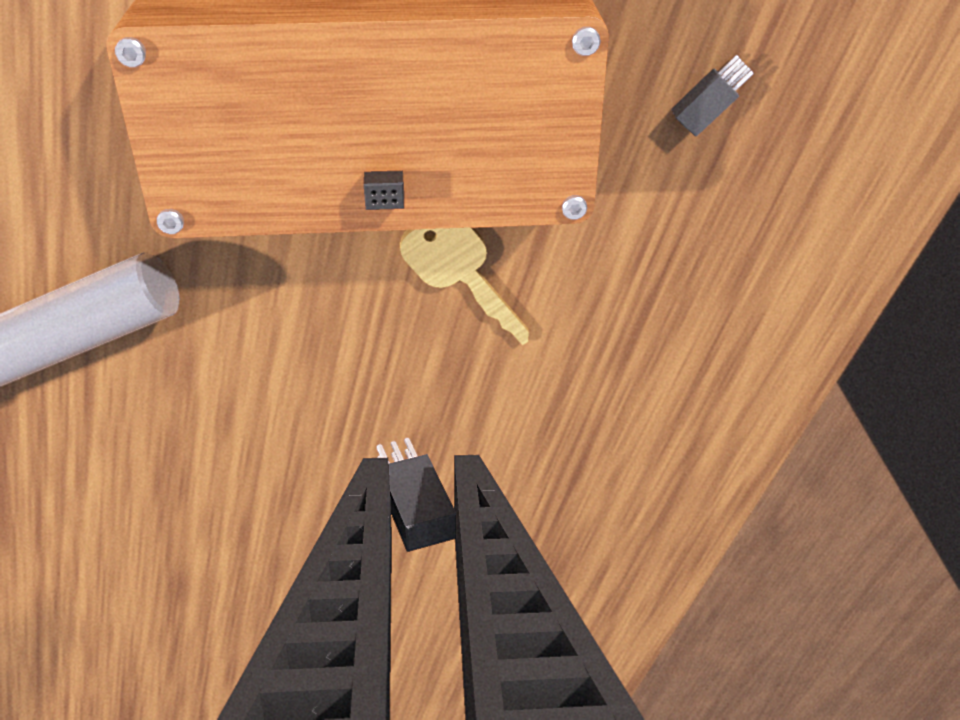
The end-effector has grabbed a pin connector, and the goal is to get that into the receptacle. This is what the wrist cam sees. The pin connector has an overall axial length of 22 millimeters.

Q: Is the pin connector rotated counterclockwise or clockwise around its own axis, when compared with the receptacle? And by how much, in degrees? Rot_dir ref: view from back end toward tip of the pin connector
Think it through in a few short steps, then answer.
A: Across its tip, its midline runs from (378, 452) to (408, 445)
Matched to the receptacle, that would run from (378, 452) to (408, 444)
So it's rolled about 1° clockwise
Answer: 1° clockwise
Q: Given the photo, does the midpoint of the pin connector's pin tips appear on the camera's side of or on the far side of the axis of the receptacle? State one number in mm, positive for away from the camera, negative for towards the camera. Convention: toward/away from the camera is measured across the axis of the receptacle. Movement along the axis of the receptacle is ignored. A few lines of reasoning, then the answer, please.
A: Tip at (393, 448), receptacle at (384, 197)
Gap along the axis ≈ 89.3 mm
Pushed straight in, it lands at (394, 208)
Its miss has a component of 10.4 px away from the camera
Scale that way ≈ 3.51 px/mm
Offset = 10.4 / 3.51 = 3.0 mm
Answer: 3.0
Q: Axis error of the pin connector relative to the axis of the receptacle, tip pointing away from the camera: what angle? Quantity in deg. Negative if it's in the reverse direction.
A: 2
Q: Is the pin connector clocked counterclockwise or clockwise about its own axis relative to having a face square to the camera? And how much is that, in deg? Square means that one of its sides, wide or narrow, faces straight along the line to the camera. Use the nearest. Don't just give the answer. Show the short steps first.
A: Across its tip, its midline runs from (378, 452) to (408, 445)
Square to the camera, that would run from (378, 455) to (408, 442)
So it's rolled about 15° clockwise
Answer: 15° clockwise
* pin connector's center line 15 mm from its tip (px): (419, 505)
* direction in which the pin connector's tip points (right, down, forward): [-0.36, -0.56, 0.75]
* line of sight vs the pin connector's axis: 44°
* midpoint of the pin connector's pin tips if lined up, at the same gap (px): (378, 436)
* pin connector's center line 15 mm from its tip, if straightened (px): (393, 510)
